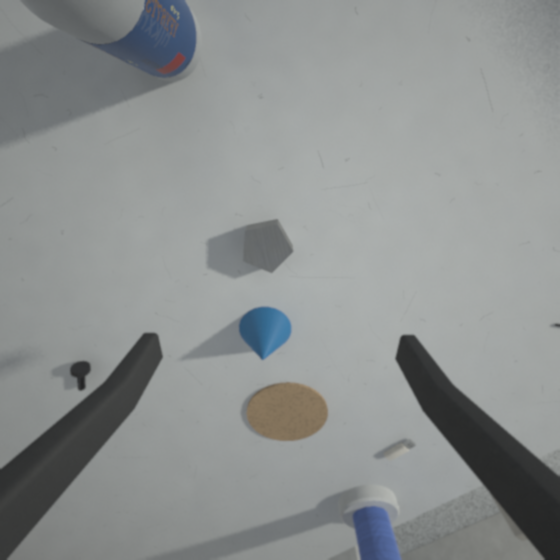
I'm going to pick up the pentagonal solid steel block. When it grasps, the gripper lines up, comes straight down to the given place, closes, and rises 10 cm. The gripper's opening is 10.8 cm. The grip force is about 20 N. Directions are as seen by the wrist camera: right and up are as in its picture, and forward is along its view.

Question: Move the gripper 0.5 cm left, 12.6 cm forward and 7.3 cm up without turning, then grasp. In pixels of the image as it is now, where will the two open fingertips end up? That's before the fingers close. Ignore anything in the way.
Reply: (213, 232) and (334, 233)

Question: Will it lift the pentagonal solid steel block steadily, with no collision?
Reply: Yes.

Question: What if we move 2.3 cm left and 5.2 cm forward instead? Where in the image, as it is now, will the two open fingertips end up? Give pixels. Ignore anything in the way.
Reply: (158, 327) and (328, 328)

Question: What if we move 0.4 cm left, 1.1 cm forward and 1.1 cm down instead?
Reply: (162, 362) and (380, 364)
